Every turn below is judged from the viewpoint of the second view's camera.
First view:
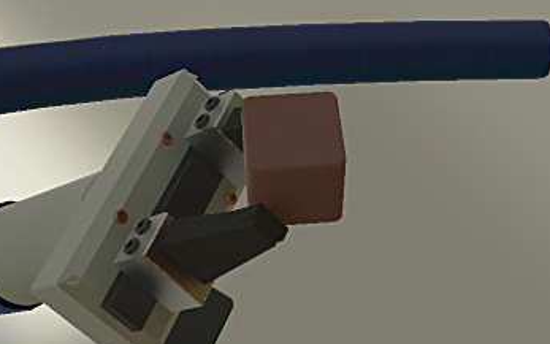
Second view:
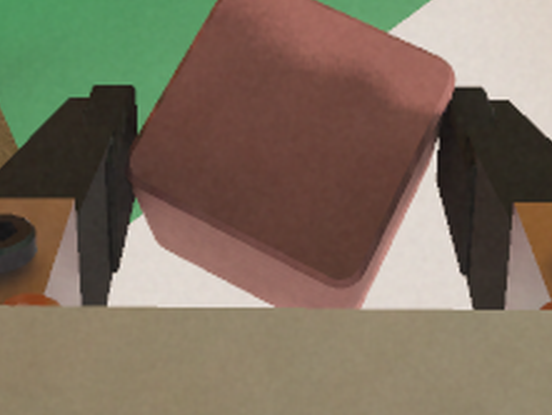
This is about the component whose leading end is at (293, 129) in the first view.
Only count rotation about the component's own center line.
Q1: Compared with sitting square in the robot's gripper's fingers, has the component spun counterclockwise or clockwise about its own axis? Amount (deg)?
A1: Clockwise, 27°
